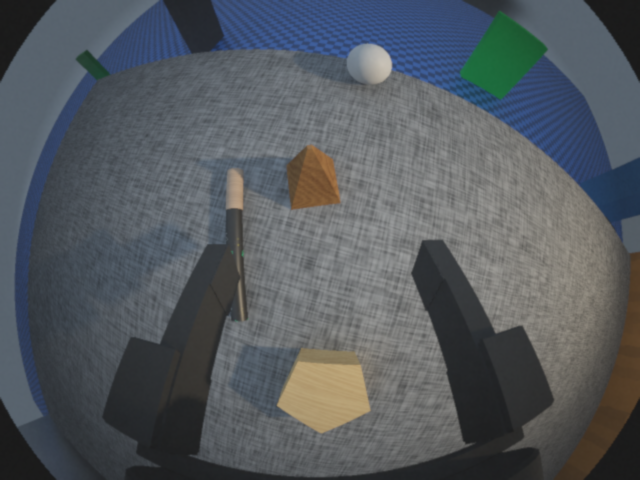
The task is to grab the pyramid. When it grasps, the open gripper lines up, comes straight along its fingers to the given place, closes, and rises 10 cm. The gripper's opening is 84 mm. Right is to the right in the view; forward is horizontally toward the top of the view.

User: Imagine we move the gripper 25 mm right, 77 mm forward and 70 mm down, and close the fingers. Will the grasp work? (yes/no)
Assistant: no
